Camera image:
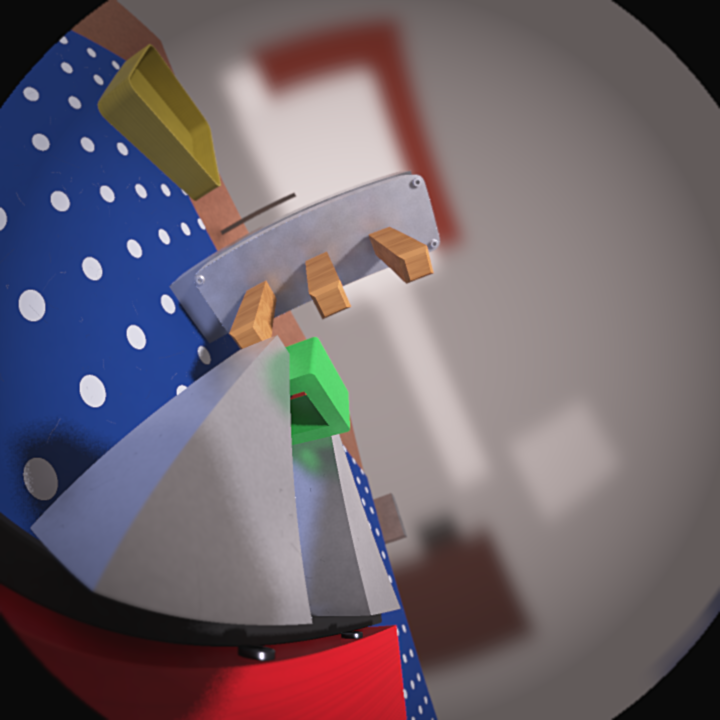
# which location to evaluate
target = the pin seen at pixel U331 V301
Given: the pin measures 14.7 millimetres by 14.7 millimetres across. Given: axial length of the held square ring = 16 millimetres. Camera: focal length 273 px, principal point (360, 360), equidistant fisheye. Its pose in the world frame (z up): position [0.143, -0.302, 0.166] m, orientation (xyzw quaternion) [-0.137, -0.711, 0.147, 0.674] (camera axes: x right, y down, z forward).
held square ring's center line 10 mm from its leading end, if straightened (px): (299, 399)
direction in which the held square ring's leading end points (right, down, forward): [-0.06, -0.63, 0.78]
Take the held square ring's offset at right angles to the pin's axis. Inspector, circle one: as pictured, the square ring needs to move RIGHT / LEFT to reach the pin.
Right
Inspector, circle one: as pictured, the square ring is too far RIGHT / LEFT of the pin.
Left
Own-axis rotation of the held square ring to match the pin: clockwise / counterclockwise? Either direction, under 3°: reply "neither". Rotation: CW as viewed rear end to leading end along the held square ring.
neither
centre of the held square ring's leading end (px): (298, 378)
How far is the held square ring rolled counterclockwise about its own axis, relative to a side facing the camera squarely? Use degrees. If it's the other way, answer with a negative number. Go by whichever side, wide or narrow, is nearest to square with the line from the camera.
35
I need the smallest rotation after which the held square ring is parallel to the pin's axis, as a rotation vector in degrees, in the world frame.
[5, -7, 0]
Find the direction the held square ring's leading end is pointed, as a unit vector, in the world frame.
[-0.77, -0.62, 0.15]
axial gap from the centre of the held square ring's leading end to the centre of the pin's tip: 41.3 mm
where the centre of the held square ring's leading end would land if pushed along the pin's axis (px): (296, 320)
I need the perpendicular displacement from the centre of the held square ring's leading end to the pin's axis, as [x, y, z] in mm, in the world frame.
[0.7, -0.8, 17.8]
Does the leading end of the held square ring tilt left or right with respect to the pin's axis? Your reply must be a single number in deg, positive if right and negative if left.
8
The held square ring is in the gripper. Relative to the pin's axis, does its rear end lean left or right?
left
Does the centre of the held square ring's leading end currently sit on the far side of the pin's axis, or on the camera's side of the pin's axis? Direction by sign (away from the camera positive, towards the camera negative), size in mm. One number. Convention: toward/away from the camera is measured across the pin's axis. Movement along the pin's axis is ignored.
6.4
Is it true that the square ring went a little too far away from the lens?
Yes
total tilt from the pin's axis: 9°
